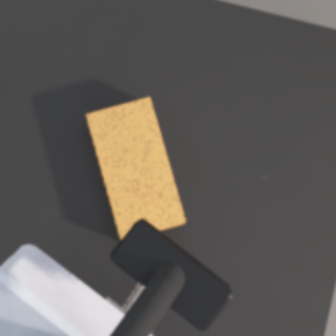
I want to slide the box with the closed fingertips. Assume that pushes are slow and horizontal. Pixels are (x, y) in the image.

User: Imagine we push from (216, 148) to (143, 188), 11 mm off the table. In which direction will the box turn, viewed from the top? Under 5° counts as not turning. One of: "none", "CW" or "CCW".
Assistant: CW
